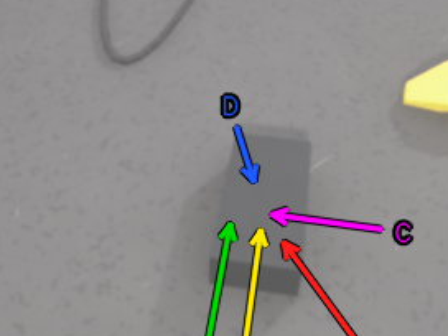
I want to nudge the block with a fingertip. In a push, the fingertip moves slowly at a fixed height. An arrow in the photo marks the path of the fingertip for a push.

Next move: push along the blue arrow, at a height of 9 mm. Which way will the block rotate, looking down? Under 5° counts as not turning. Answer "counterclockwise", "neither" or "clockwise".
neither

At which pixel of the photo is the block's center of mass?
(263, 208)

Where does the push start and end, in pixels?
From (236, 127) to (253, 180)
